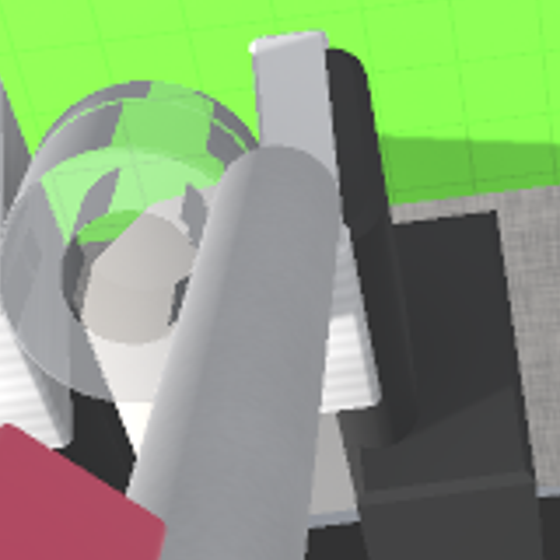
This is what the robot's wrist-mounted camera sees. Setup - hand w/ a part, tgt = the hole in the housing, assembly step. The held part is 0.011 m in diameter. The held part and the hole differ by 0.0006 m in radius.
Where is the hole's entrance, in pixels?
(131, 278)

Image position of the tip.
(277, 207)

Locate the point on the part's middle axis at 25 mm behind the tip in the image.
(259, 298)

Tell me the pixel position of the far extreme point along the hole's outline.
(121, 343)

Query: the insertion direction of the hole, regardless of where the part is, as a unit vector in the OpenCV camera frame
[-0.04, -0.29, 0.96]

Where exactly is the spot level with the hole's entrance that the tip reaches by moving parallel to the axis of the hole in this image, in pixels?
(277, 206)

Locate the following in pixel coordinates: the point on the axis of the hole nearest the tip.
(131, 279)

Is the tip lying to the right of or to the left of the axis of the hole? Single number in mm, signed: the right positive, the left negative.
11.3

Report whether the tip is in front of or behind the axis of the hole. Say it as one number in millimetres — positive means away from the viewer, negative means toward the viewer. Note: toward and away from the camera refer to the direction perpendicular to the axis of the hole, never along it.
-8.4

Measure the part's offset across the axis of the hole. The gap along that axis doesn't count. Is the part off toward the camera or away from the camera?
toward the camera

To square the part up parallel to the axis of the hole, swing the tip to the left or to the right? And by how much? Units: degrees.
2° left

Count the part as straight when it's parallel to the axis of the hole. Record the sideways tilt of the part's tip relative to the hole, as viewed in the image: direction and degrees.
Right, 2°

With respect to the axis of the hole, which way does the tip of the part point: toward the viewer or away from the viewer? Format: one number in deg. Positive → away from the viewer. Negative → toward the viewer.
1

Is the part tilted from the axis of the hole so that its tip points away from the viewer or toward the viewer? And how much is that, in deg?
1° away
